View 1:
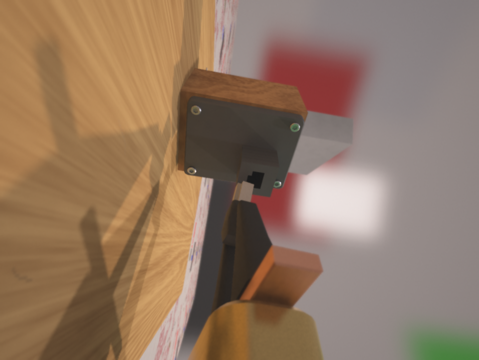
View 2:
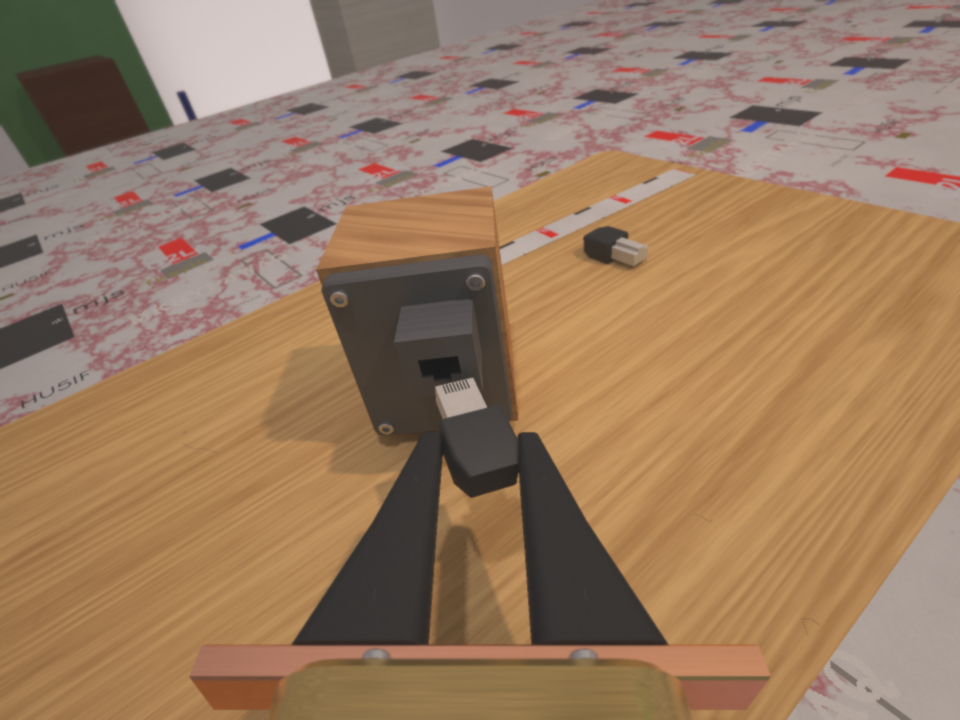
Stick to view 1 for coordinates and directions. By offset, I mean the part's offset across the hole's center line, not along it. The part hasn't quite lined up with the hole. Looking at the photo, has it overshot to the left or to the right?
It has overshot to the left.
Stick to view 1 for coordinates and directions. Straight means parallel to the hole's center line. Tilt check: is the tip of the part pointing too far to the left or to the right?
right
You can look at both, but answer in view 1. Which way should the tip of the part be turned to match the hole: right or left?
Left
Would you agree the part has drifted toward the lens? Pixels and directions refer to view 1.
No
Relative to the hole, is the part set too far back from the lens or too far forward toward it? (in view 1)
Too far back from the lens, 2.3 mm.
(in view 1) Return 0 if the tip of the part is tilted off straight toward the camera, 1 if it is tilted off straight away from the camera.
0
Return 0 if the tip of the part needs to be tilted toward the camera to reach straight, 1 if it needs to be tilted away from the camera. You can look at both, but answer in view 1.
1
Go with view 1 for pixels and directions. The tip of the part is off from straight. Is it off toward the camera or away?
toward
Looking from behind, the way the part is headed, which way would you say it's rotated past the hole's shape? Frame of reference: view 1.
Clockwise.
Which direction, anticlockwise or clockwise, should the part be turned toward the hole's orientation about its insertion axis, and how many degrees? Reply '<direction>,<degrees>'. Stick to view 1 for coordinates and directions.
anticlockwise,8
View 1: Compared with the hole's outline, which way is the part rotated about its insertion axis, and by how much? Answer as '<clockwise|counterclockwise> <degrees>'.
clockwise 8
